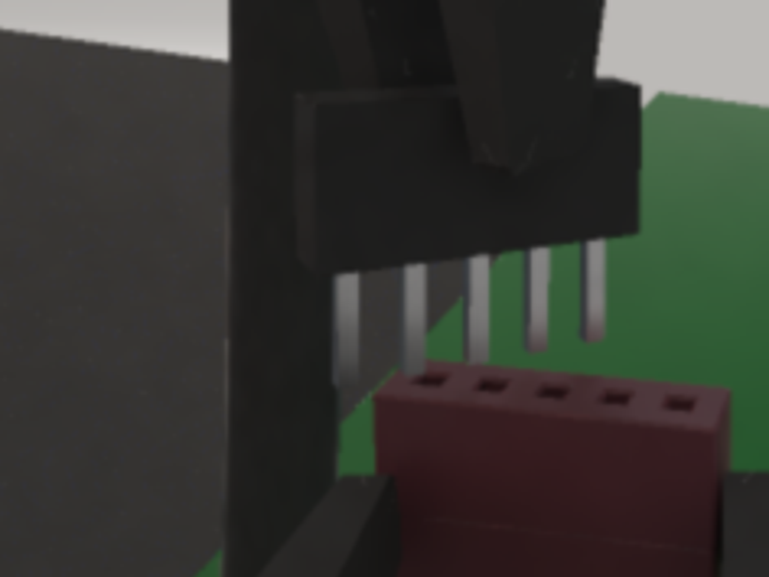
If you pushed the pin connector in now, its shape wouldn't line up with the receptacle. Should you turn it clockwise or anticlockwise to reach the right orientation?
Turn it clockwise.
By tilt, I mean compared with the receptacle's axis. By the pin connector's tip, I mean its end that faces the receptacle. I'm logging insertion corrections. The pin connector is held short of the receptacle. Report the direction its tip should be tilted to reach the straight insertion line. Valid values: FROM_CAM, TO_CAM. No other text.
FROM_CAM
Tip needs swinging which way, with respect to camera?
Away from the camera.
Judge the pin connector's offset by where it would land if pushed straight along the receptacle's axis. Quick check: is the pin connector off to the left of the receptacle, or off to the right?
It's off to the left.
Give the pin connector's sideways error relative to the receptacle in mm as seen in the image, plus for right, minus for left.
-9.5 mm
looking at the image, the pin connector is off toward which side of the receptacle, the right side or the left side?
the left side
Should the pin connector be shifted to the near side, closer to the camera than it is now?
Yes
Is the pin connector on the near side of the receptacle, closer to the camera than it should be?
No
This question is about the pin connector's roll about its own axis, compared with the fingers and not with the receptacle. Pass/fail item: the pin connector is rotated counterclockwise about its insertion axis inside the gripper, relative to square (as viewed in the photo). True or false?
False
